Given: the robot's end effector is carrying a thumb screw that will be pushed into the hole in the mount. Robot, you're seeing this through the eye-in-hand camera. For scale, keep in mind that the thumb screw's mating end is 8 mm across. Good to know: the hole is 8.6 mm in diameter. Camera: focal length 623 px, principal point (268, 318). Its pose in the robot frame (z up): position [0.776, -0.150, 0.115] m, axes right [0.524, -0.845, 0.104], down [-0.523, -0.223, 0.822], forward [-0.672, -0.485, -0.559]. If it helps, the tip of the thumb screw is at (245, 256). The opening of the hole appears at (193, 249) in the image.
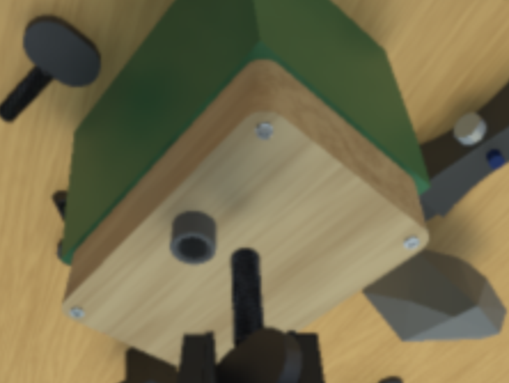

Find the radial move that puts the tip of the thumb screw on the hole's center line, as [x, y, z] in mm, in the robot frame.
[-10.4, 10.7, -0.9]
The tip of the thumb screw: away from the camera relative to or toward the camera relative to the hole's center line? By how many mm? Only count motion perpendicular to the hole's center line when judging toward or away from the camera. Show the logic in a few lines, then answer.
Tip at (245, 256), hole at (193, 249)
Gap along the axis ≈ 6.2 mm
Pushed straight in, it lands at (245, 240)
Its miss has a component of 11.5 px toward the camera
Scale that way ≈ 2.58 px/mm
Offset = 11.5 / 2.58 = 4.5 mm
Answer: Toward, 4.5 mm
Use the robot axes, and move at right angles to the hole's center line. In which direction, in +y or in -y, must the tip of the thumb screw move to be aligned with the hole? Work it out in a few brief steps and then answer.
Move right ≈ -14.3 mm, along [0.45, -0.89, 0.09]
Move away from the camera ≈ 4.5 mm, along [-0.89, -0.44, 0.07]
y: -14.3 × -0.89 + 4.5 × -0.44 = 10.7 mm
Answer: +y
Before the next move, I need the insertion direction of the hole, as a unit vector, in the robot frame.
[-0.02, -0.11, -0.99]
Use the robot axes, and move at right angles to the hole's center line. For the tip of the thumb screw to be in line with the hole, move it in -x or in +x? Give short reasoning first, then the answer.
Move right ≈ -14.3 mm, along [0.45, -0.89, 0.09]
Move away from the camera ≈ 4.5 mm, along [-0.89, -0.44, 0.07]
x: -14.3 × 0.45 + 4.5 × -0.89 = -10.4 mm
Answer: -x
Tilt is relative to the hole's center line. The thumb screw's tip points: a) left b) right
a
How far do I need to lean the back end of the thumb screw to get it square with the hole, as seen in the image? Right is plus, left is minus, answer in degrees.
-2°
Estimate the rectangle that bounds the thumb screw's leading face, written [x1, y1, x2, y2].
[230, 246, 259, 266]
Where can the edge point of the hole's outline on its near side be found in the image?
(192, 238)
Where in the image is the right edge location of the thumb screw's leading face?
(259, 257)
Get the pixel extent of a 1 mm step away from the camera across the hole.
2.5
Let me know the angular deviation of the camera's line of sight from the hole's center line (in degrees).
45 degrees
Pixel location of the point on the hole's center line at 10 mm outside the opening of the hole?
(191, 276)
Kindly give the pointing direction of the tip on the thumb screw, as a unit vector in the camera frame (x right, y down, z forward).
[-0.06, -0.79, 0.61]
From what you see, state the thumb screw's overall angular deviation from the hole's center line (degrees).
2 degrees
